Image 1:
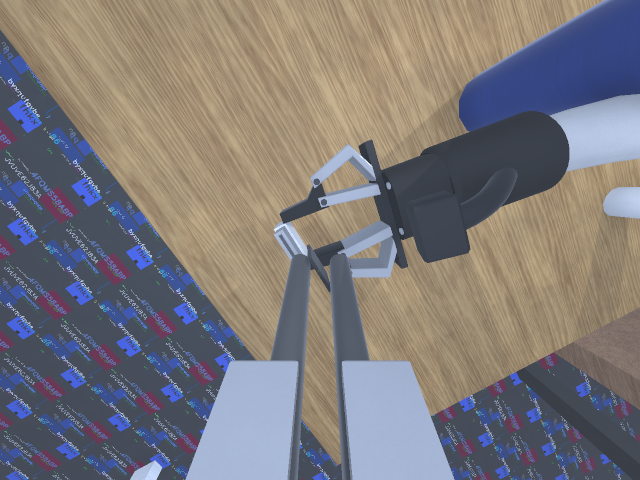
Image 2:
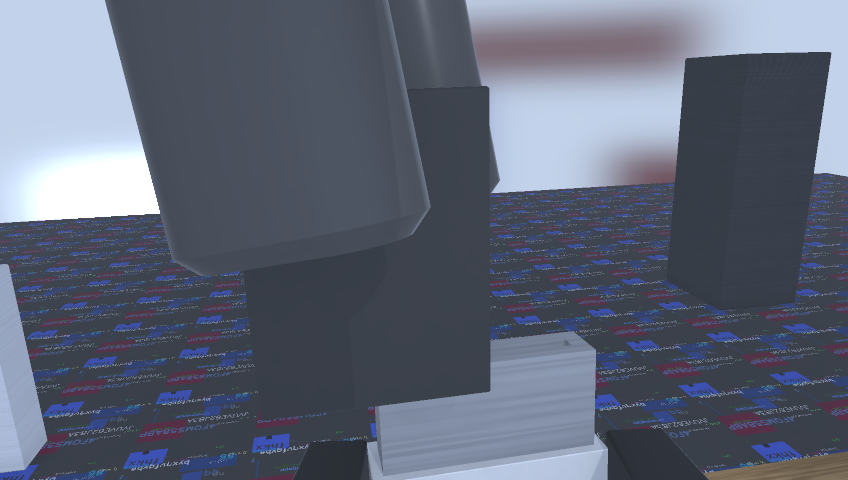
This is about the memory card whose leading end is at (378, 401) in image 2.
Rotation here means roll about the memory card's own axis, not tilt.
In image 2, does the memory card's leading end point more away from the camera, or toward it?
Away
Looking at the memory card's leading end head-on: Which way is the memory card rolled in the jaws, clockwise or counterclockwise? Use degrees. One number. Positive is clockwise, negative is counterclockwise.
30.1
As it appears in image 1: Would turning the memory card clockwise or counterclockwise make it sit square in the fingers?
Clockwise
